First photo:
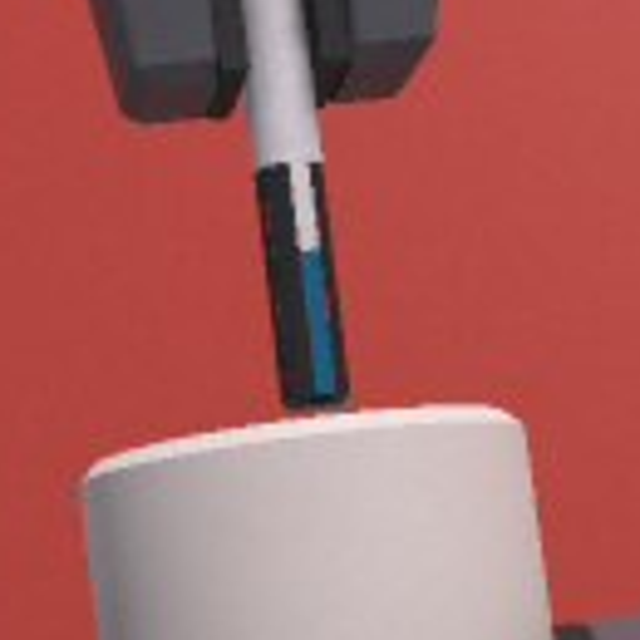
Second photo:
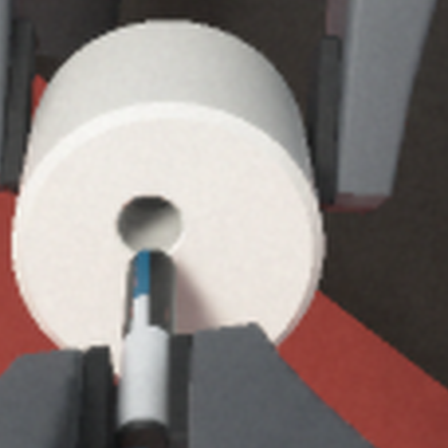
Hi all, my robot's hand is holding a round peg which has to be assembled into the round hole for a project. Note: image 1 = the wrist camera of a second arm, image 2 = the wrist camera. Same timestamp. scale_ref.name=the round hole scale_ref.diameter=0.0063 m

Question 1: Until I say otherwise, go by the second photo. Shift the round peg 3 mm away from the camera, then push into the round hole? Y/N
No. That move goes the wrong way. Shift the round peg 3 mm towards the camera. Then push it straight in.
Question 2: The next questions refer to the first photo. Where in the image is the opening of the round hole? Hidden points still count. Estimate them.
(322, 434)
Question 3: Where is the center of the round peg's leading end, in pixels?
(317, 408)
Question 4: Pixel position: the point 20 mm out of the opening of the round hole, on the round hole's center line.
(284, 145)
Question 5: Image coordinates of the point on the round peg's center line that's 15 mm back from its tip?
(291, 196)
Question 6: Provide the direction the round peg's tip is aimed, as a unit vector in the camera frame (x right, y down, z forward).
[0.12, 0.99, -0.10]
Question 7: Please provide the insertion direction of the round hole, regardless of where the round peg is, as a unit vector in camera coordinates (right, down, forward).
[0.13, 0.99, -0.08]
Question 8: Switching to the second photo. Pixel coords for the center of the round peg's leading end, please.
(152, 268)
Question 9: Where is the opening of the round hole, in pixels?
(150, 227)
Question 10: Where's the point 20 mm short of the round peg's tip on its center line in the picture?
(147, 366)
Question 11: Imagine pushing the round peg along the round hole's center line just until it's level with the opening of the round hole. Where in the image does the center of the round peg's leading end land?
(152, 259)
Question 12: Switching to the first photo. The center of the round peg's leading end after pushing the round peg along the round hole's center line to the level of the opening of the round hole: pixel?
(321, 439)
